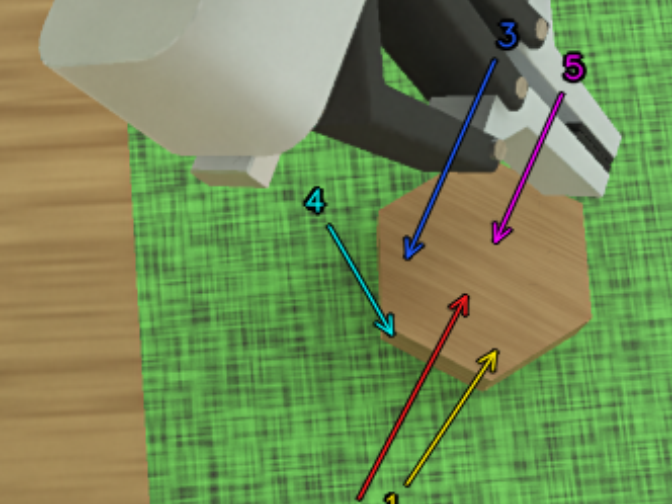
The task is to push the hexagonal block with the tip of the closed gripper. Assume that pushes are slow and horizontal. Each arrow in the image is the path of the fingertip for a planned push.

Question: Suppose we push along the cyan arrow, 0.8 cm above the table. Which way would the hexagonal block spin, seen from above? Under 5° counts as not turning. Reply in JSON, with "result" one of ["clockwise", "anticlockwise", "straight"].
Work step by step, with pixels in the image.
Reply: The push goes from [329, 226] to [391, 333].
In the image, it goes mostly down.
The center of mass is at [479, 272].
The push's line passes left of the center of mass.
Pushing down, left of the center of mass, turns it counterclockwise.
Answer: {"result": "anticlockwise"}
